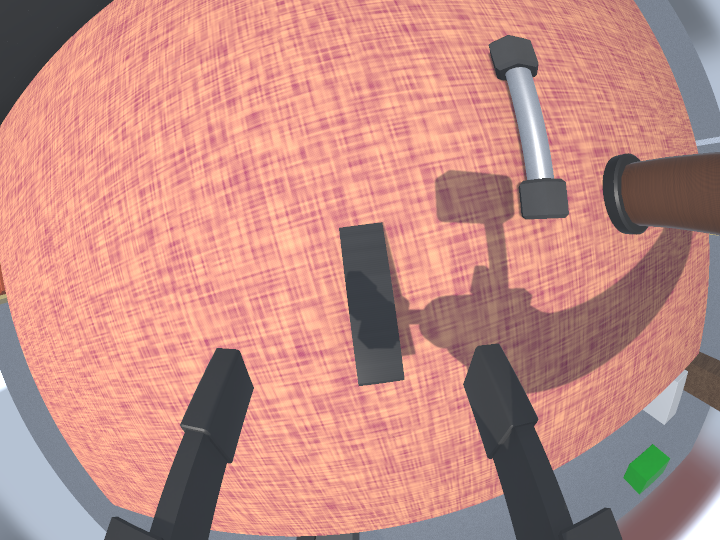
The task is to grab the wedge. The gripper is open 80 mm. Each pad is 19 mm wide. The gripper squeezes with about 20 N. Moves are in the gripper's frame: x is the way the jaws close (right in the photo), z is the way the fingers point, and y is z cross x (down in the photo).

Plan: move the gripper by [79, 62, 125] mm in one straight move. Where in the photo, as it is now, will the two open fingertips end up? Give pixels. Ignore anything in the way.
[404, 307] and [490, 303]

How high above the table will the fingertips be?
-8 mm

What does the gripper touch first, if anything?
The wedge

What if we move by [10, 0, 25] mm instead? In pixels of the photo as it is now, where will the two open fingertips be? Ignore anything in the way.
[285, 327] and [471, 323]

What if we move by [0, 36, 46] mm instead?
[286, 353] and [429, 350]
